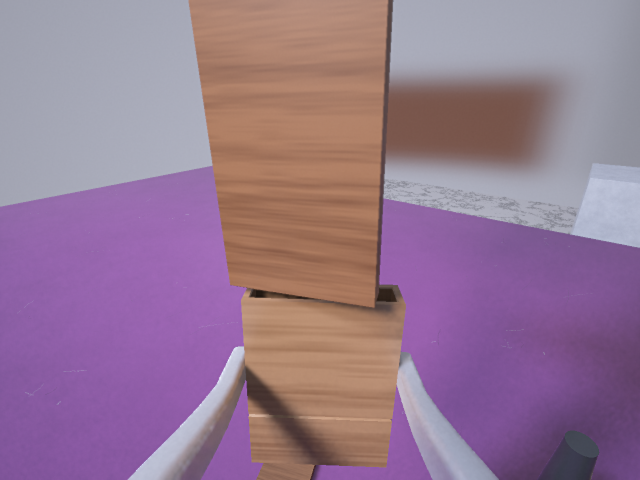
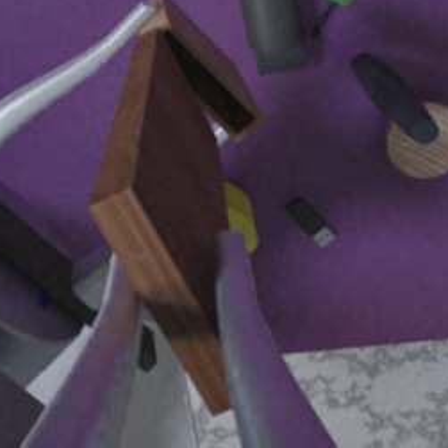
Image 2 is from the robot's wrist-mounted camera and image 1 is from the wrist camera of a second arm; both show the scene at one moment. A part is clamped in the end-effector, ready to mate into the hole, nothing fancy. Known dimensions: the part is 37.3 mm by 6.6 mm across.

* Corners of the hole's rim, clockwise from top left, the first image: (255, 283), (392, 287), (397, 301), (249, 297)
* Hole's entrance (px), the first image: (323, 292)
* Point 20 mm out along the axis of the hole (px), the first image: (325, 220)
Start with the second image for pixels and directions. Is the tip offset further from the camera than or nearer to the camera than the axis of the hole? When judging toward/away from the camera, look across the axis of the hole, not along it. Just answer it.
Nearer
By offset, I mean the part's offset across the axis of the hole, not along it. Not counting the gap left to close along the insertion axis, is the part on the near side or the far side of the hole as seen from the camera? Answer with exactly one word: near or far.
near
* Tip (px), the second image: (178, 87)
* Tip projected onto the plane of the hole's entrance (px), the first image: (302, 301)
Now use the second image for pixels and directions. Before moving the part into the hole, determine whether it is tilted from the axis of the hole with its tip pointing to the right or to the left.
Right
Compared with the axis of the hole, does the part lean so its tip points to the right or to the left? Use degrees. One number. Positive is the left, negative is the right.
-4
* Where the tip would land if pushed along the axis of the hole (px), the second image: (177, 83)
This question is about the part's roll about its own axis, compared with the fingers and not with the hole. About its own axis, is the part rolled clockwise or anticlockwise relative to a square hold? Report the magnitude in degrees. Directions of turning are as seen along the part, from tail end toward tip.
Anticlockwise, 27 degrees
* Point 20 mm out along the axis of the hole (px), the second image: (211, 108)
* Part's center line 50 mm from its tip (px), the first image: (290, 65)
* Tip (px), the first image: (302, 289)
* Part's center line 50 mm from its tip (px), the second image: (176, 168)
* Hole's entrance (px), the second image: (203, 83)
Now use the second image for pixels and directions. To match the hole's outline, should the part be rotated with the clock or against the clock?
against
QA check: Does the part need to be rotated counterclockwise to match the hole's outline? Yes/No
Yes
